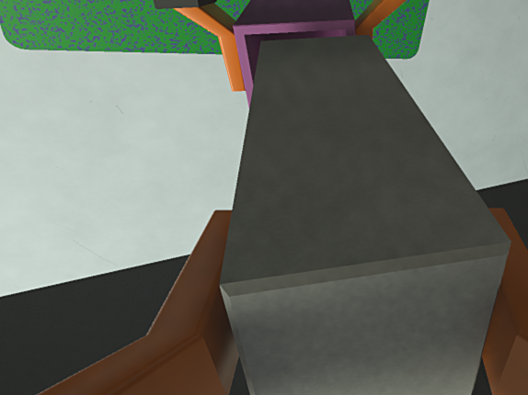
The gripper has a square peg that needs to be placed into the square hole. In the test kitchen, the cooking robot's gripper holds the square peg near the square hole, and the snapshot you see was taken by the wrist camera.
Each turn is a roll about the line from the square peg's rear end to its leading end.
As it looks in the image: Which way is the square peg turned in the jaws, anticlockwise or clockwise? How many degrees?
0 degrees
